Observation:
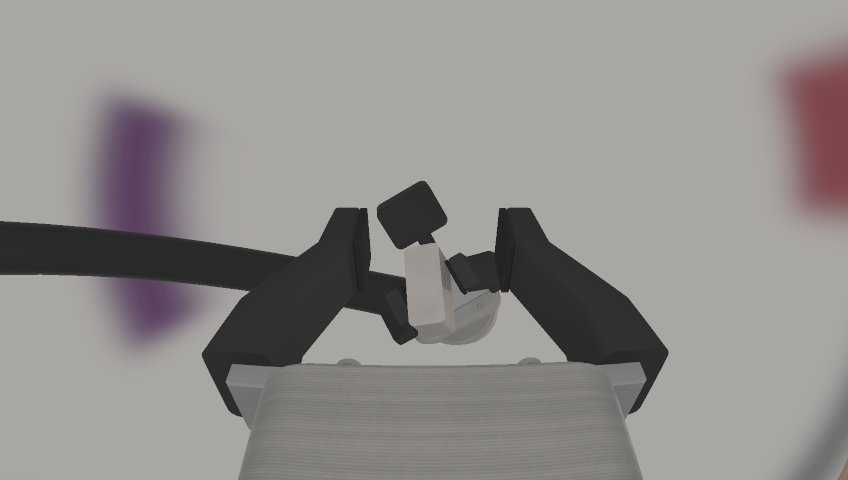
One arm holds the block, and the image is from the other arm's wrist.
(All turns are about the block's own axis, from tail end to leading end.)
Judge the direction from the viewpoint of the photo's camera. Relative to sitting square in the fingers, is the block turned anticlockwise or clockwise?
clockwise
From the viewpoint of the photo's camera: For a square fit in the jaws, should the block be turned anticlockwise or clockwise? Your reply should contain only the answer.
anticlockwise
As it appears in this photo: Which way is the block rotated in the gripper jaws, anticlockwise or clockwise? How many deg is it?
clockwise, 21°
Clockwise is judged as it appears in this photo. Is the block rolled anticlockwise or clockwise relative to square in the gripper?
clockwise
